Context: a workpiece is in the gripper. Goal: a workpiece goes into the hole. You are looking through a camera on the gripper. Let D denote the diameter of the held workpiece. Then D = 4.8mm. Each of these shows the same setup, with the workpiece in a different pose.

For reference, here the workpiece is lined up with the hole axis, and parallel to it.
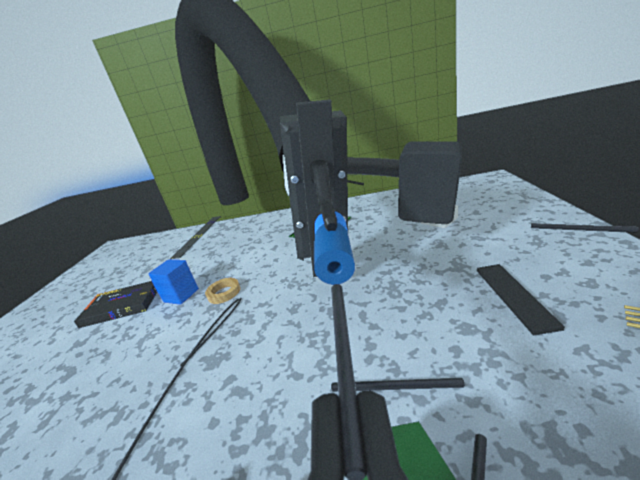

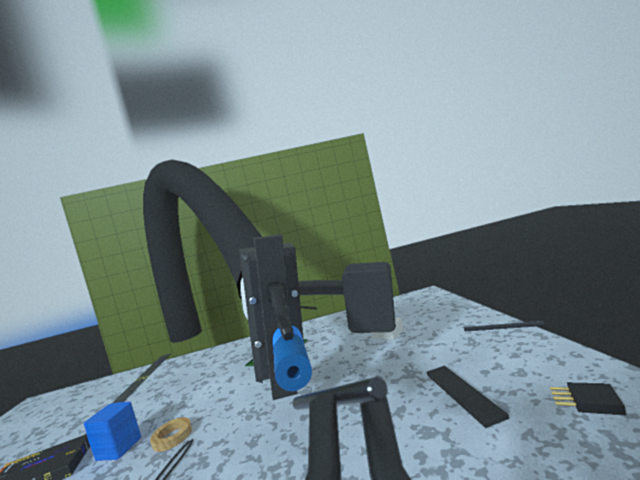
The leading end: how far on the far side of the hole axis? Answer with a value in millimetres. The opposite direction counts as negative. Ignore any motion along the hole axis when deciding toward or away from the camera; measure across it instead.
-1.9
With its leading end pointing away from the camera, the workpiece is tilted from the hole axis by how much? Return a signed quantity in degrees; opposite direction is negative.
28
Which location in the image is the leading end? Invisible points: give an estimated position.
(297, 403)
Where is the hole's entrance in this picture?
(293, 372)
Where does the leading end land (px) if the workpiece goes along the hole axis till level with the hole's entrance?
(291, 369)
